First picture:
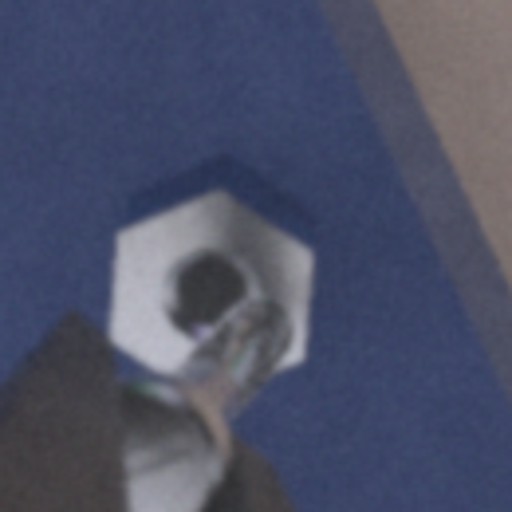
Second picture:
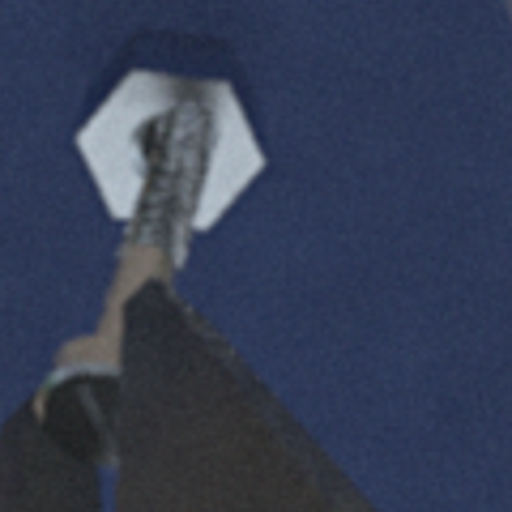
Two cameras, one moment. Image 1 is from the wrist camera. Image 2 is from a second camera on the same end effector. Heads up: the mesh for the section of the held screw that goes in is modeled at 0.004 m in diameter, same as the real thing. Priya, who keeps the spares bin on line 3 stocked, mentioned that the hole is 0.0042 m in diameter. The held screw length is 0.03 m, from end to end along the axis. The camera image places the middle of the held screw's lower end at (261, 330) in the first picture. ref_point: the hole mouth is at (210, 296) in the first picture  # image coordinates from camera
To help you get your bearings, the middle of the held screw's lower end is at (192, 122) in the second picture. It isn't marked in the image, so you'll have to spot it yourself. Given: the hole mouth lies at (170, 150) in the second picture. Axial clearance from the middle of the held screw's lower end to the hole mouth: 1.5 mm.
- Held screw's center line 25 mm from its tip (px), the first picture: (162, 438)
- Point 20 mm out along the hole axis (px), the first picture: (189, 429)
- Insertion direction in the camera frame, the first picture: [0.10, -0.19, 0.98]
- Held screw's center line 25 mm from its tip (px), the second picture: (118, 364)
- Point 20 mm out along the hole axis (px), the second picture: (156, 299)
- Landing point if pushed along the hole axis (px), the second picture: (193, 112)
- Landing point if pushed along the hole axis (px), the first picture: (262, 321)
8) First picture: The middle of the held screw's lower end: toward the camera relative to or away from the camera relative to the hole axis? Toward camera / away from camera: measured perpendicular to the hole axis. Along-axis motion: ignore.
Away
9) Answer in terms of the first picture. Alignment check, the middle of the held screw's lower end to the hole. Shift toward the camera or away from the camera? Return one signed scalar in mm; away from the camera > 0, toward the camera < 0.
-1.1
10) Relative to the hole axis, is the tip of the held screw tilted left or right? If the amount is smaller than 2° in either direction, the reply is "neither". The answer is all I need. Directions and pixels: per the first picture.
Right
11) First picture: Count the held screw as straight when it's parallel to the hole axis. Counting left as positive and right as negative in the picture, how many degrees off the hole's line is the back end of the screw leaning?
9.8°
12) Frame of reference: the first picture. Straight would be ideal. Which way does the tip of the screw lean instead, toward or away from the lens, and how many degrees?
Away from the lens, 6.5°
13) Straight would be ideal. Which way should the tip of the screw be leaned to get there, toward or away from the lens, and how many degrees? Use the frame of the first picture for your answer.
Toward the lens, 6.5°
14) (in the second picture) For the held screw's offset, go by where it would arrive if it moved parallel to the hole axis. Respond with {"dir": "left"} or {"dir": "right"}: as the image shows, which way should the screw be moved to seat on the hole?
{"dir": "left"}
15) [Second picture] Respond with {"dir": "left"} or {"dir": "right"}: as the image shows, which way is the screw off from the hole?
{"dir": "right"}
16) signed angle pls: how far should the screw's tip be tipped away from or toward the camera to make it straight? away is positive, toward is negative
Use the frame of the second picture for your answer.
+9.2°
